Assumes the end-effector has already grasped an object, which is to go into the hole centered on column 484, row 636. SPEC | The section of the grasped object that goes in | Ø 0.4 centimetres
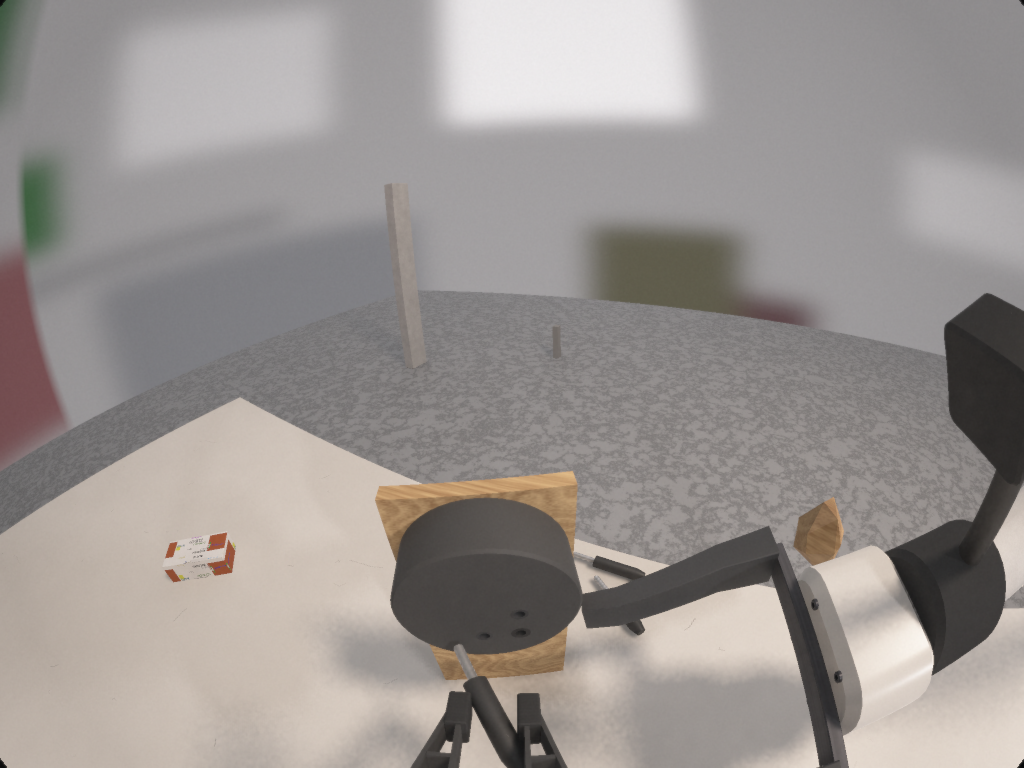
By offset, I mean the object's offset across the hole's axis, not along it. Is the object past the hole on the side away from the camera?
Yes

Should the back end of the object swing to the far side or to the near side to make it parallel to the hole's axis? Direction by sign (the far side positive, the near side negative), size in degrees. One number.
2.4

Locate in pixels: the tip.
(457, 646)

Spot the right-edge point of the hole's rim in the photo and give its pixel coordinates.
(490, 635)

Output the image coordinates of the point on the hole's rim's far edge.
(484, 638)

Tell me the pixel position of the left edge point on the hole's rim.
(479, 636)

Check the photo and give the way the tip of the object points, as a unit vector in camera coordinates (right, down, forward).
[-0.43, -0.34, 0.83]

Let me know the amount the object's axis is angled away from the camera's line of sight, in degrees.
60.5

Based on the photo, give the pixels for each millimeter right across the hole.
2.6

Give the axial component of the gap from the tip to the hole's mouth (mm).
2.4
